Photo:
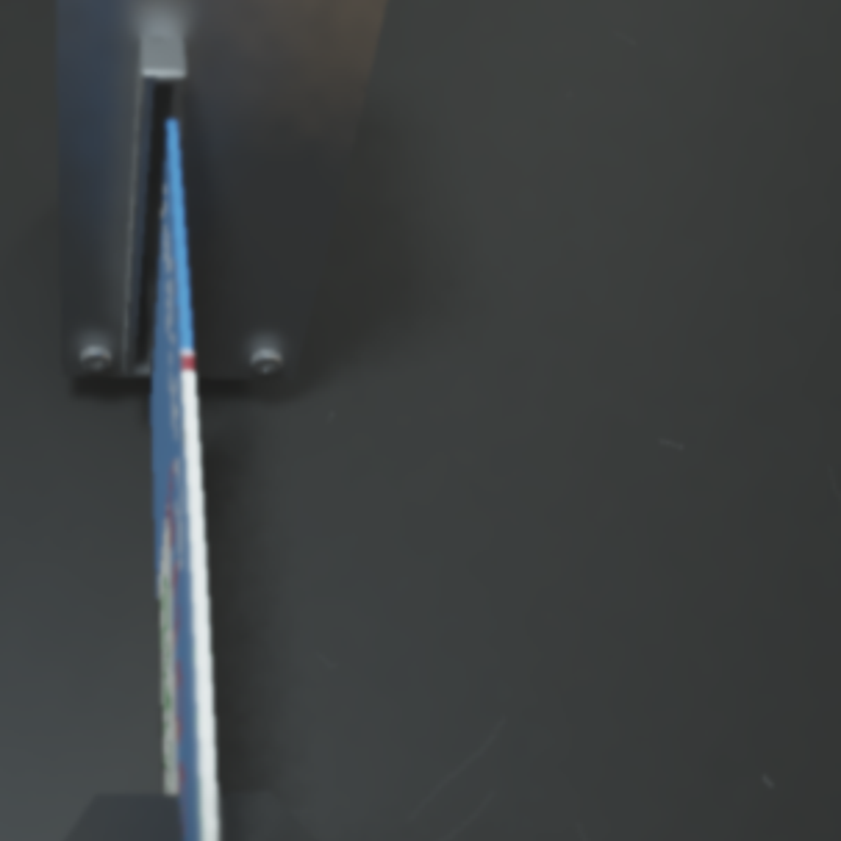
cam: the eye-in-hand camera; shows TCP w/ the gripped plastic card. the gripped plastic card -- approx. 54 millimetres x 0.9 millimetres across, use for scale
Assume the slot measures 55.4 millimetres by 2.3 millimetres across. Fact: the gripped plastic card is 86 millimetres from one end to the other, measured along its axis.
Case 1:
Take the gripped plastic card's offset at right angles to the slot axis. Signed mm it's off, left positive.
-1.2 mm
